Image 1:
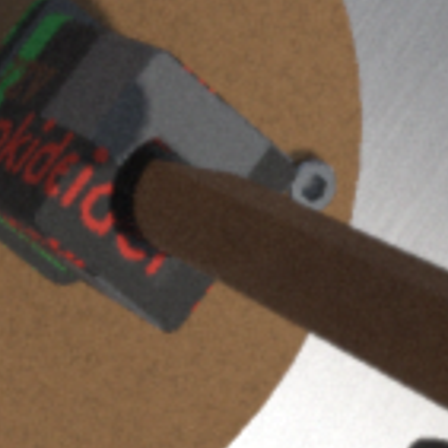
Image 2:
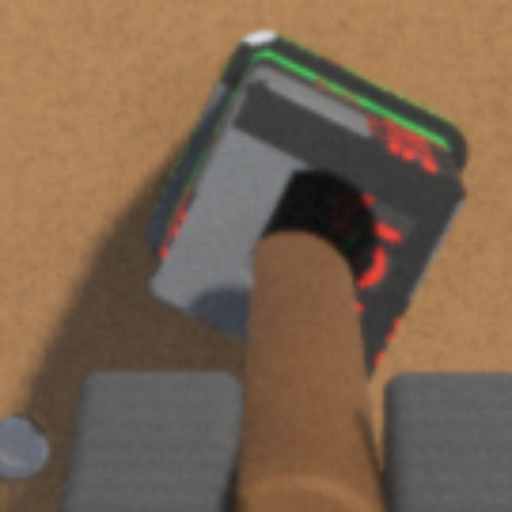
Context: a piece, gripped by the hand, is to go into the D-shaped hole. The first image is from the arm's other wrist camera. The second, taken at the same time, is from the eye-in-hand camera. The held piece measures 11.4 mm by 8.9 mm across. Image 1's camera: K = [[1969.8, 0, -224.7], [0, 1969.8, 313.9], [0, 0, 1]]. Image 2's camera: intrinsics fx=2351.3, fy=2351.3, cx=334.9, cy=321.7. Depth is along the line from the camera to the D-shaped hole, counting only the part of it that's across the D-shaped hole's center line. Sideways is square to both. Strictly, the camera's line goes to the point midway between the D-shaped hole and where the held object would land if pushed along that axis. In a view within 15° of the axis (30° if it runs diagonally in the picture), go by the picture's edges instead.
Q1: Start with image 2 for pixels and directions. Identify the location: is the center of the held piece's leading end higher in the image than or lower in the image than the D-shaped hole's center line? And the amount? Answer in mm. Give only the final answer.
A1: lower, 3.3 mm
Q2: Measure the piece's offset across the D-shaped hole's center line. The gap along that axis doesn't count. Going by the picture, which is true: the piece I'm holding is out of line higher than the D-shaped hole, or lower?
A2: lower
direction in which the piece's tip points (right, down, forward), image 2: [-0.02, -0.22, 0.98]
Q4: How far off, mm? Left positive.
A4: 1.5 mm
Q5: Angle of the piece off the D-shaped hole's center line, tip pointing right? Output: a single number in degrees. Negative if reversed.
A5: -1
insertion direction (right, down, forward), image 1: [-0.28, -0.28, 0.92]
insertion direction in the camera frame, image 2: [-0.01, -0.21, 0.98]
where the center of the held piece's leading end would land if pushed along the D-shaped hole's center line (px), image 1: (143, 177)
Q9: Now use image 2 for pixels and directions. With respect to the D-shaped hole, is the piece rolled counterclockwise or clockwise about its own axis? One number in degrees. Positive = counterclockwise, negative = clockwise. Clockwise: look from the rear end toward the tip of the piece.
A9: 27
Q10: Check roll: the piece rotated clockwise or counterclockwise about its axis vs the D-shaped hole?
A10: counterclockwise
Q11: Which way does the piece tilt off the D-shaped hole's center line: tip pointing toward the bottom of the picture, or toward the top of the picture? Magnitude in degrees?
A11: 0°
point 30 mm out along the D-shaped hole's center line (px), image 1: (319, 268)
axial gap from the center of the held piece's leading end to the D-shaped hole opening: 9.0 mm
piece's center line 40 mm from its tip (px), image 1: (411, 310)
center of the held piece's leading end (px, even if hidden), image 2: (290, 293)
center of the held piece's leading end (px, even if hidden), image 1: (183, 196)
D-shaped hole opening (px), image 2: (307, 239)
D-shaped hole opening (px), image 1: (167, 195)
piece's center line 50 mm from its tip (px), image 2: (292, 440)
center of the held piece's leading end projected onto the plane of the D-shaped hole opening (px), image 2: (291, 274)
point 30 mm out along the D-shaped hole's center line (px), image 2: (307, 304)
